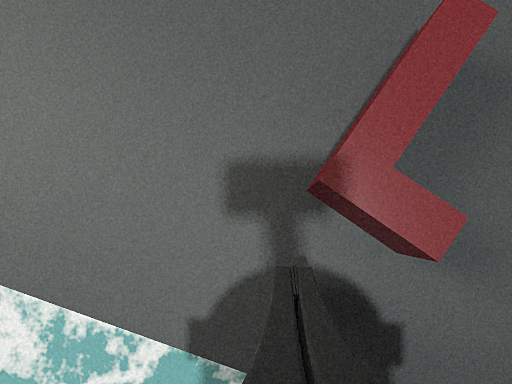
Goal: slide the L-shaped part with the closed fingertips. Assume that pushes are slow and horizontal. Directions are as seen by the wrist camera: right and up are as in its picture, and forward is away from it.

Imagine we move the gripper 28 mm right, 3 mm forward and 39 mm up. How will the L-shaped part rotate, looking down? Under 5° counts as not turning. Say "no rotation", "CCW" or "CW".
no rotation

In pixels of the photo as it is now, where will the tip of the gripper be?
[363, 177]

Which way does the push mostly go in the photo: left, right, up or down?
up

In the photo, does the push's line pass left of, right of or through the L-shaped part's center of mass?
Through it
